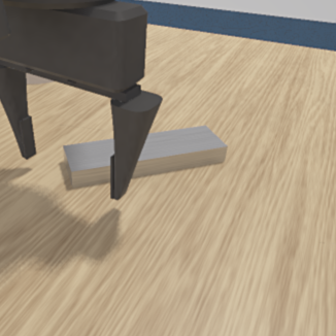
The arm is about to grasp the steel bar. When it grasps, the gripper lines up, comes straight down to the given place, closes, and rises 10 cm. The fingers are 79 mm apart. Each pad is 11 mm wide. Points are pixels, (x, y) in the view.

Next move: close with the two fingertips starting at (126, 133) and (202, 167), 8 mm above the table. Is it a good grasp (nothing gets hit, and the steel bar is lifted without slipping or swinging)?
No
